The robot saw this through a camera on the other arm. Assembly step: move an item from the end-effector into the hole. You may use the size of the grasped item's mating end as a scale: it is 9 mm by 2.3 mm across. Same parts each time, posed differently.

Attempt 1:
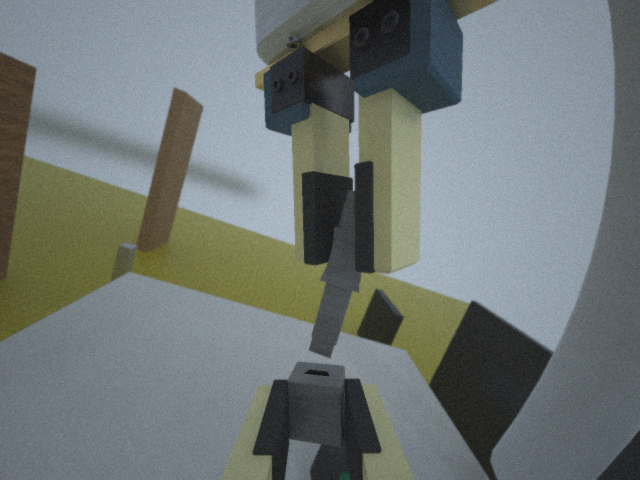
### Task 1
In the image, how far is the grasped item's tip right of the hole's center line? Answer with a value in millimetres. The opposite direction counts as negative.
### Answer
1.2
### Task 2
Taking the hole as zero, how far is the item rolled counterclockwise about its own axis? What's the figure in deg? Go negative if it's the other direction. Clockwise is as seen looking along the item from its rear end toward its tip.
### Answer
0
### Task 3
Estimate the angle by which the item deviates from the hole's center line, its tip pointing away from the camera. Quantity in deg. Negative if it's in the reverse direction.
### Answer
4
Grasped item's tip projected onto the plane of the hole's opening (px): (320, 365)

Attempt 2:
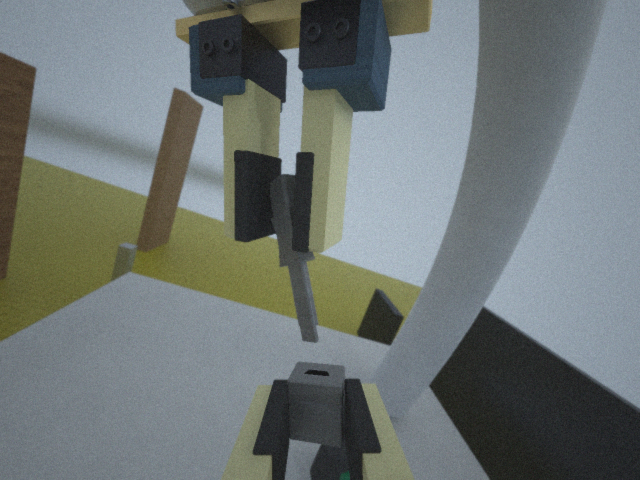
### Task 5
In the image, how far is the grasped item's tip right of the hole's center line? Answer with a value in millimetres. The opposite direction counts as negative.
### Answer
-2.0
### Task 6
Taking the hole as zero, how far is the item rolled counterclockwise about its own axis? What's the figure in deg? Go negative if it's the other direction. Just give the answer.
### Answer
-39
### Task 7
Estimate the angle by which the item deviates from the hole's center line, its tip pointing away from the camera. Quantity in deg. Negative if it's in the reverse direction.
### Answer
-13
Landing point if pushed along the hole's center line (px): (312, 372)

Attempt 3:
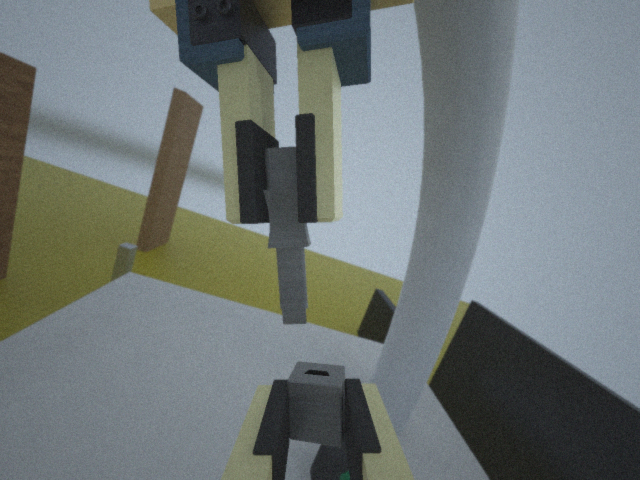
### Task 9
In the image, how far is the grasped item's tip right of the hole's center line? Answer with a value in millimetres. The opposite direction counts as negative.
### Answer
-7.8
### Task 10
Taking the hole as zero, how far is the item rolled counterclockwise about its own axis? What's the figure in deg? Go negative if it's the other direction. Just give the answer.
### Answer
8
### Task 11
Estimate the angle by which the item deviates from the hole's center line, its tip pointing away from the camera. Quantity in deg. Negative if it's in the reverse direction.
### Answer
1
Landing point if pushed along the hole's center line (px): (296, 370)

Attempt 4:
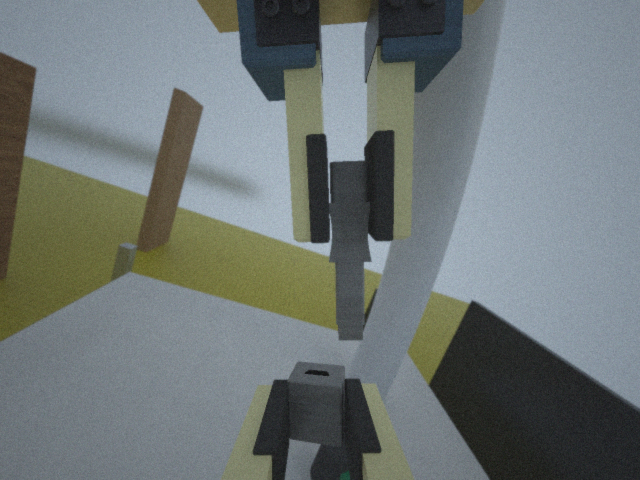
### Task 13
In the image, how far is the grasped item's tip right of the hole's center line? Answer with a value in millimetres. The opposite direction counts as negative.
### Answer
12.7
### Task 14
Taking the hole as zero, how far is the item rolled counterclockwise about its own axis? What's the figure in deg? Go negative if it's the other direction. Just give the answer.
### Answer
9
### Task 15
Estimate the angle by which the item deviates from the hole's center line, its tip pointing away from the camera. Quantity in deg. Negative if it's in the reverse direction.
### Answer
0
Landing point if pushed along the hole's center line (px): (350, 373)

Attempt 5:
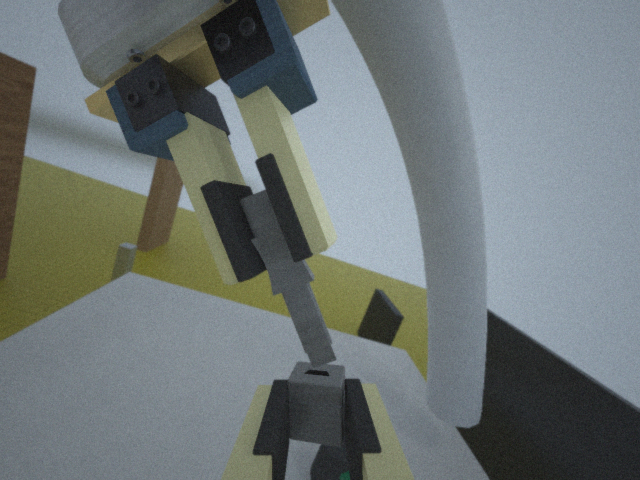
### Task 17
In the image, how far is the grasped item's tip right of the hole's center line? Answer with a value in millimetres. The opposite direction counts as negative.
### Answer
2.9
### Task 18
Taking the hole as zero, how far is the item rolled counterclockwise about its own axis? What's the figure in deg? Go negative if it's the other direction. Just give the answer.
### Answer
10
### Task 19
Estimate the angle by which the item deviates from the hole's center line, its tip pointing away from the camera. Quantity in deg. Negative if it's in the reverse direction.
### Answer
-3
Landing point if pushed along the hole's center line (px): (325, 381)

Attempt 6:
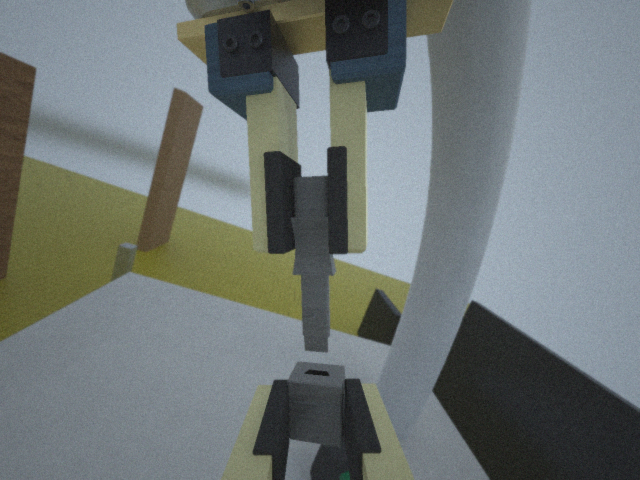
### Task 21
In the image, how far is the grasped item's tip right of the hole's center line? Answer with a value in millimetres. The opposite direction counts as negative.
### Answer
0.0
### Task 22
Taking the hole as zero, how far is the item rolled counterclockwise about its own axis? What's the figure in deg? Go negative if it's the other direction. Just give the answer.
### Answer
0
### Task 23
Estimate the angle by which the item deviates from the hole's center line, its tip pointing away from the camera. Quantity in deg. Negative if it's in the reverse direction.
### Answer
0
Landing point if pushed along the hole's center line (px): (317, 372)
